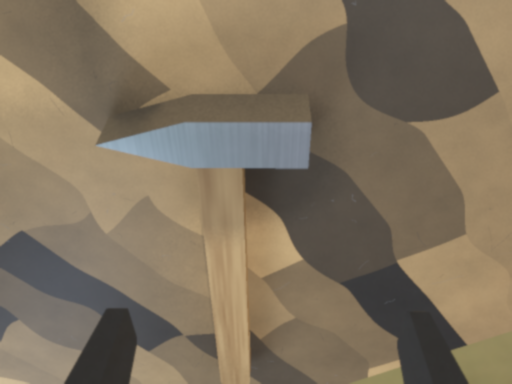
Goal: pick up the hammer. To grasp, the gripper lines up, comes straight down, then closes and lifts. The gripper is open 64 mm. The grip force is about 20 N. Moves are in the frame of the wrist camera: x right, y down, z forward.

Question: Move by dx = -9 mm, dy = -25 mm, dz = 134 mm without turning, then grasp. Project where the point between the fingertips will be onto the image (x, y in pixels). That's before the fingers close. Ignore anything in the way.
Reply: (242, 204)

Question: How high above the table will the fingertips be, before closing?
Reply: 9 mm

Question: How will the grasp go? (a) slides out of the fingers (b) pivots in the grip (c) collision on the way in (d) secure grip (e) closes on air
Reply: d
